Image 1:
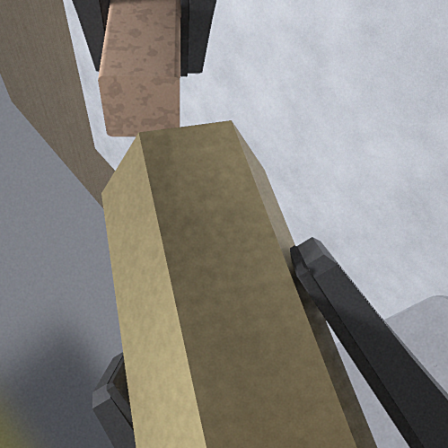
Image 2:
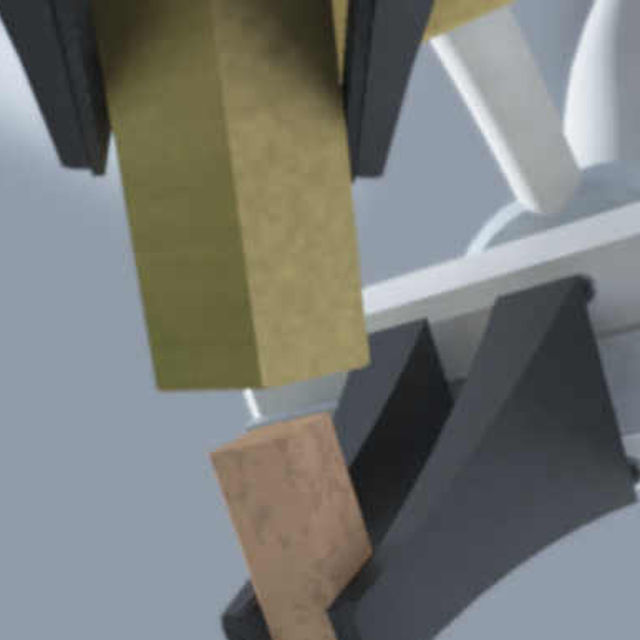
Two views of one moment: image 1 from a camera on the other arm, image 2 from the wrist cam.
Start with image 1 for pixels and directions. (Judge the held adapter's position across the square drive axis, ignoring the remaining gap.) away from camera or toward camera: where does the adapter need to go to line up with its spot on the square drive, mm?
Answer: toward camera, 5.3 mm
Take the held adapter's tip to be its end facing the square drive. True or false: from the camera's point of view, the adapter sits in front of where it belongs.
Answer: False
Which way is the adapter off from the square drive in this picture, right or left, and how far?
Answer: Right, 5.6 mm
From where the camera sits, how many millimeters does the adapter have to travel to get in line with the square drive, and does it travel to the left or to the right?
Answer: 5.6 mm, to the left
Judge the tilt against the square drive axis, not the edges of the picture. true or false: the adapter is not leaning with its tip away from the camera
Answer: false
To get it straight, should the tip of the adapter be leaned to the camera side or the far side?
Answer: Lean it 2° to the camera side.
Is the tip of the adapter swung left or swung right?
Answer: It's swung left.
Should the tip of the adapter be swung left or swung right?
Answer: It should be swung right.
